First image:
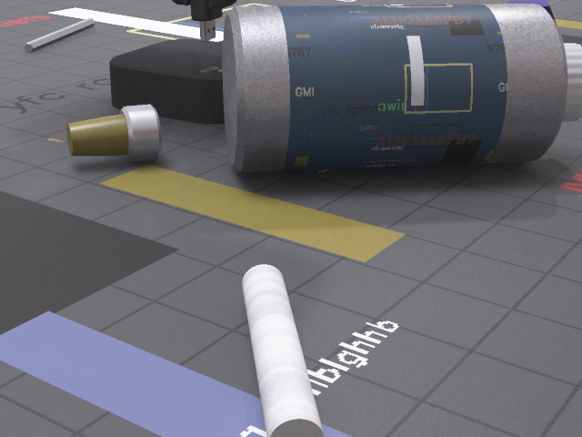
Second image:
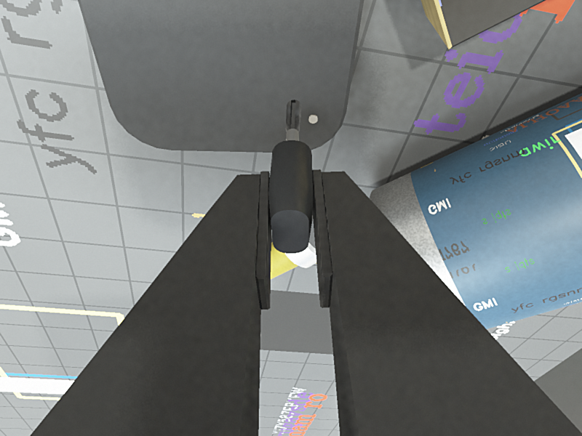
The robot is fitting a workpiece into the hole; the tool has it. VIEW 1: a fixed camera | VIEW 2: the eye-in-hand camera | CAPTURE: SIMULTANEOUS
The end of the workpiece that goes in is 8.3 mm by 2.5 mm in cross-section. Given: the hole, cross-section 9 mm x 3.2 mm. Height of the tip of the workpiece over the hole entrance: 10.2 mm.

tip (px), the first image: x=208, y=39
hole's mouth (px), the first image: x=209, y=69
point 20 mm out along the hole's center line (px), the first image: x=208, y=9
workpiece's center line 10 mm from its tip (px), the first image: x=206, y=8
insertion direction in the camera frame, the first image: [-0.02, 0.92, 0.39]
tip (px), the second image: x=292, y=145
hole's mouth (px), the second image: x=293, y=118
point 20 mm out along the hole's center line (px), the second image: x=295, y=175
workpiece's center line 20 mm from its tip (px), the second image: x=290, y=214
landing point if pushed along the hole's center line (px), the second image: x=291, y=118
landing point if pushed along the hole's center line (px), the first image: x=208, y=69

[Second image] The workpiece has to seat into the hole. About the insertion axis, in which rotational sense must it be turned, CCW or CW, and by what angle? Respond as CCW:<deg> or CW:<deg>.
CW:4

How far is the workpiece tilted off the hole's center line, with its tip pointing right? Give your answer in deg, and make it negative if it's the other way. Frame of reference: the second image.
2

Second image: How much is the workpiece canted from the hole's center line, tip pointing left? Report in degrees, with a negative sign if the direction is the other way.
-2

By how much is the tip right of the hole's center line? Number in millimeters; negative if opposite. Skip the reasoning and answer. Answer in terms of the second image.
-0.3
